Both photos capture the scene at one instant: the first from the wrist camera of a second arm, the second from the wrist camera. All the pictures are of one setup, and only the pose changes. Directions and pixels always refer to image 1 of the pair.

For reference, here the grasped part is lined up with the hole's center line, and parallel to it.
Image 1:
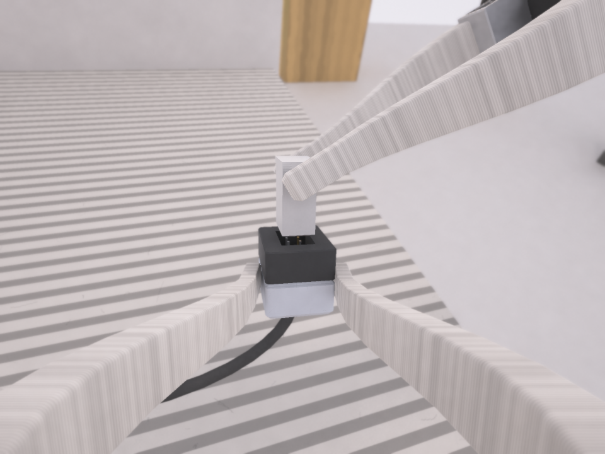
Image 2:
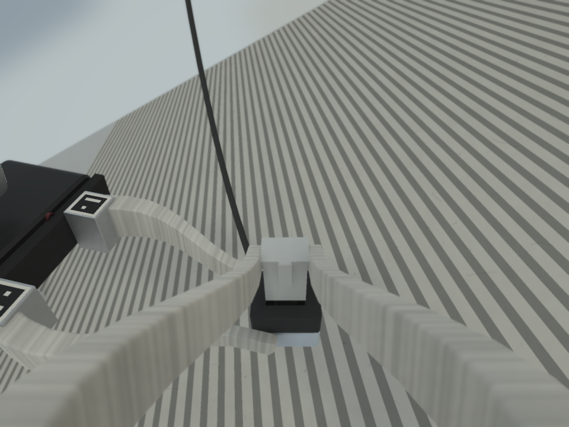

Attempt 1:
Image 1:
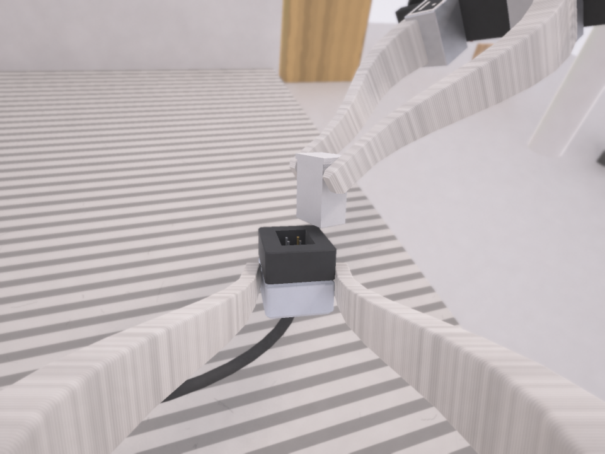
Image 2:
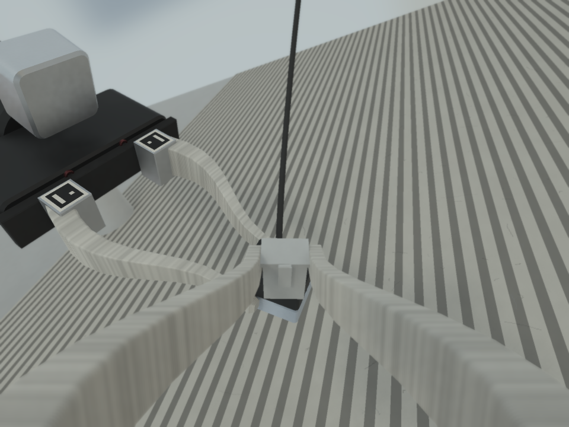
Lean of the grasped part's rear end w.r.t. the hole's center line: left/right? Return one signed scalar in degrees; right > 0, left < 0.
0

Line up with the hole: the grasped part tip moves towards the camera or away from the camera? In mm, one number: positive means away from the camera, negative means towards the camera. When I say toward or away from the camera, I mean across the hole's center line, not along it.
-9.1
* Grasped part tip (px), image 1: [320, 221]
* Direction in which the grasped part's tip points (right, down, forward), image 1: [-0.02, 0.96, 0.29]
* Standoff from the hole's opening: 3.4 mm
